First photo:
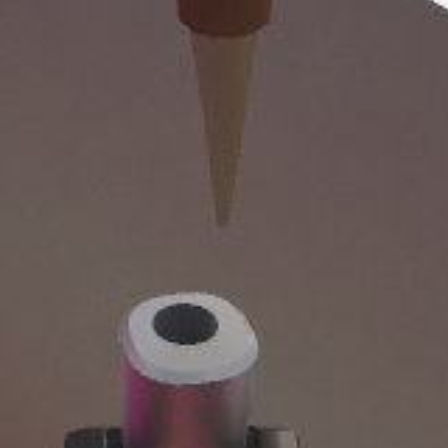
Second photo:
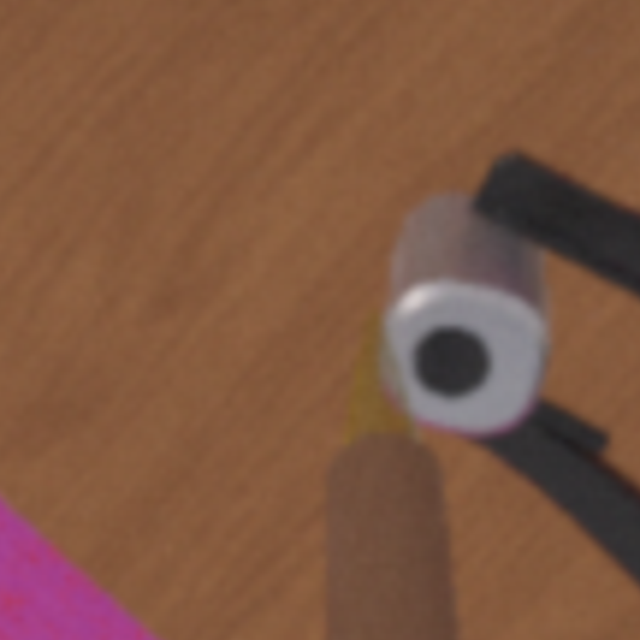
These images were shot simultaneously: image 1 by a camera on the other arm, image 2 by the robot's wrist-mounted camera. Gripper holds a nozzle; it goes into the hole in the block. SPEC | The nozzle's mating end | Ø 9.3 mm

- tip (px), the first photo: x=222, y=223
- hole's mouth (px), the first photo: x=185, y=323
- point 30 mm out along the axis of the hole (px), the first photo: x=192, y=152
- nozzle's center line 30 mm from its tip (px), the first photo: x=224, y=58
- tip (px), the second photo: x=374, y=314
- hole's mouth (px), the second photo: x=451, y=362
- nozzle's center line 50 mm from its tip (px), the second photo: x=388, y=554
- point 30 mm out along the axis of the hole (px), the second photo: x=443, y=468
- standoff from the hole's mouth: 11 mm
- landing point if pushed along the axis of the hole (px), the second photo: x=380, y=282
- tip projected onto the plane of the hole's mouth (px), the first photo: x=218, y=276
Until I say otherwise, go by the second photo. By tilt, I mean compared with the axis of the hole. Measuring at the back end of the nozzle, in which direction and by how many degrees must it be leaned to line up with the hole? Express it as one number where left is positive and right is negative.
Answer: +6°
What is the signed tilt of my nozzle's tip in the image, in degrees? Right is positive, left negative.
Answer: -6°
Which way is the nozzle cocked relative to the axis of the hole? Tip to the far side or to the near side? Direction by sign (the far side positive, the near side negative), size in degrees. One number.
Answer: -5
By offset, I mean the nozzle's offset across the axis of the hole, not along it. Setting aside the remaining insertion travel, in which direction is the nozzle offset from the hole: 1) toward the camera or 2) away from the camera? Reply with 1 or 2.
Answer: 1
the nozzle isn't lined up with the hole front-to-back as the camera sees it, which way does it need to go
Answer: back, away from the camera
